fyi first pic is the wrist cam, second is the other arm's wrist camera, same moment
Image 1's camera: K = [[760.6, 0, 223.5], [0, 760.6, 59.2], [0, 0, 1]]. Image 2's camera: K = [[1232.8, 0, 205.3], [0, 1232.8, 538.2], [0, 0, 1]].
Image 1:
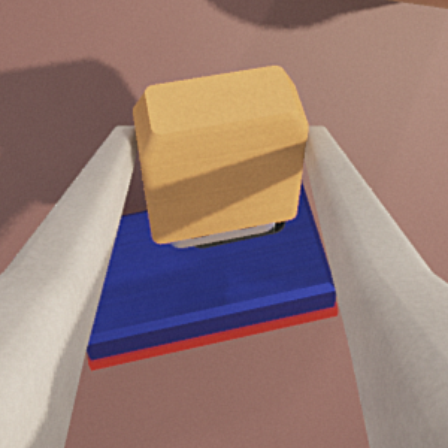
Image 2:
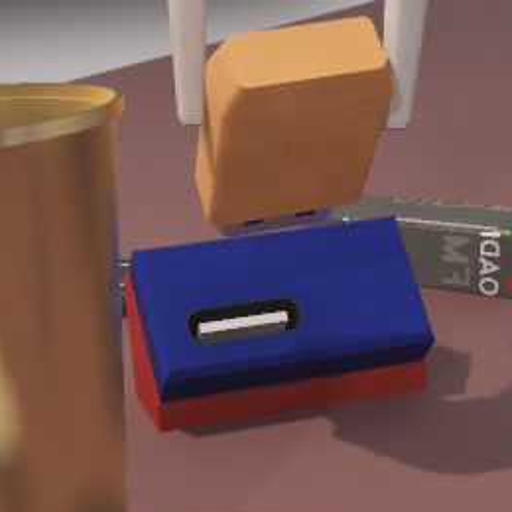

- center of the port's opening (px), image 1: [236, 226]
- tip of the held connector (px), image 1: [220, 225]
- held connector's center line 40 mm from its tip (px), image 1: [219, 122]
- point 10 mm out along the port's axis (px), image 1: [235, 206]
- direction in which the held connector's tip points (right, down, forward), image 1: [0.00, 0.65, 0.76]
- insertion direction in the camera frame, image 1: [0.05, 0.66, 0.75]
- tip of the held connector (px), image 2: [272, 214]
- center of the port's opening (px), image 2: [244, 320]
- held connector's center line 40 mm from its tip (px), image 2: [299, 81]
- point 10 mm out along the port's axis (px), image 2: [251, 296]
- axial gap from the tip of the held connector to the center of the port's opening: 22.4 mm
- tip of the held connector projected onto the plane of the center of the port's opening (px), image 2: [254, 272]
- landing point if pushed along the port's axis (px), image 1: [225, 269]

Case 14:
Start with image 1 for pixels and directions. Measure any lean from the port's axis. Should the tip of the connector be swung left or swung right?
It should be swung right.

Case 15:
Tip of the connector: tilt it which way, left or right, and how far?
3° to the right

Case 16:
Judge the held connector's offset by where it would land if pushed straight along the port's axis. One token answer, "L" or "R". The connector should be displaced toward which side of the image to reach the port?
R

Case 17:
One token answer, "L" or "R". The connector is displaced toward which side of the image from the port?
L

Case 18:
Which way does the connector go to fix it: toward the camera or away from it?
Away from the camera, 11.9 mm.

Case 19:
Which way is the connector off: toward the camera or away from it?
Toward the camera, 11.9 mm.

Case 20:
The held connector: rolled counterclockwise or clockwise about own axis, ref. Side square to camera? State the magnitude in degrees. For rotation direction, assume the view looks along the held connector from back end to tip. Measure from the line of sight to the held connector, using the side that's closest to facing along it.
counterclockwise, 11°

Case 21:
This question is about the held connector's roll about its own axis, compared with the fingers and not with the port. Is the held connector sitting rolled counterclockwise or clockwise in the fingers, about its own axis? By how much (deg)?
counterclockwise, 12°
